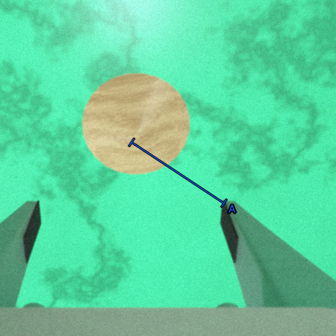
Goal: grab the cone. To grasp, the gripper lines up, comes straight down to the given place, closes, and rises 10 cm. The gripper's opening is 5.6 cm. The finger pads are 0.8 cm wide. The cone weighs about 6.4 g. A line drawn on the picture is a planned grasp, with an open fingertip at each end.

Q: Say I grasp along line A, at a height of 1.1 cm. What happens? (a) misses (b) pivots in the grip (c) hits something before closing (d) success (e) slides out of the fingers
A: c
